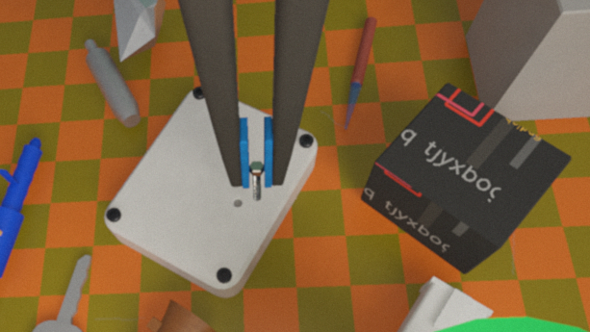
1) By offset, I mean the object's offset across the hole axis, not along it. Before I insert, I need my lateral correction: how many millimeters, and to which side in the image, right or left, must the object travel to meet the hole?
7.6 mm, left
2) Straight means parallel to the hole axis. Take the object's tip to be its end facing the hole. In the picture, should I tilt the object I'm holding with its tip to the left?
No
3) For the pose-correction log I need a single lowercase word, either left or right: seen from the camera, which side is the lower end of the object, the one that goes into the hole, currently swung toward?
left
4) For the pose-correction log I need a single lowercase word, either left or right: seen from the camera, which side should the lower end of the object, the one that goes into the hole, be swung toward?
right
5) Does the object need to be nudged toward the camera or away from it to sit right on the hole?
Away from it
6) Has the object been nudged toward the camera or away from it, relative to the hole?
Toward it
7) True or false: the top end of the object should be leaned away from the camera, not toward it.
False
